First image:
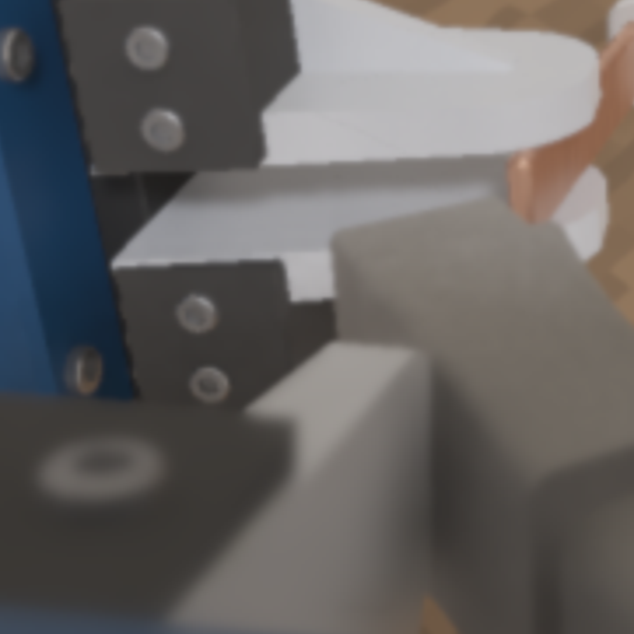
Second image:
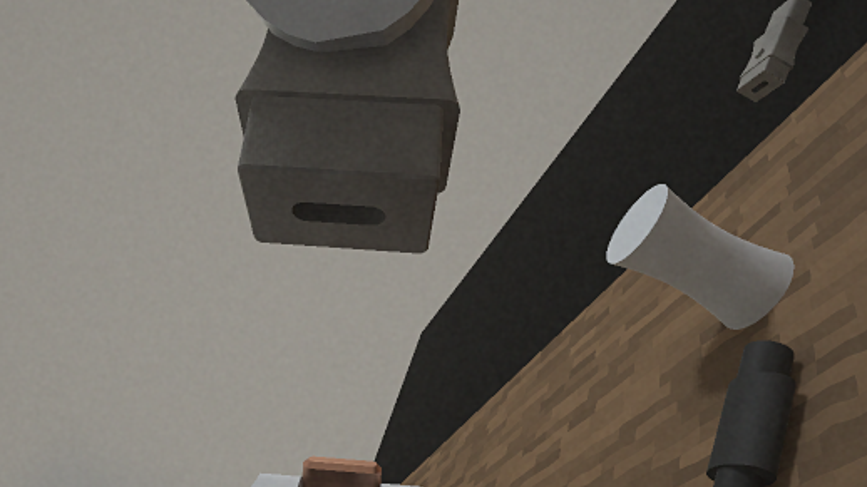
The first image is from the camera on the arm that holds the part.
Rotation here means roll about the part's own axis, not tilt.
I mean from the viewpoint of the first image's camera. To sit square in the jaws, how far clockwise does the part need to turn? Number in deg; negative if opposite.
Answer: 3.8
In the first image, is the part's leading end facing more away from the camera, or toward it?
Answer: Away
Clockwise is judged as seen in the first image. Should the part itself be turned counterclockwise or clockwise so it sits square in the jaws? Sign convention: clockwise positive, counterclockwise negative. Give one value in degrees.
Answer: 3.8
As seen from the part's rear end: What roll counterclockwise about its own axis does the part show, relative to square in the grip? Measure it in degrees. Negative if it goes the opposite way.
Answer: 3.8
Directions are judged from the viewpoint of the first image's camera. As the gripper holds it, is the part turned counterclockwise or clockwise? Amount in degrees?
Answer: Counterclockwise, 3.8°
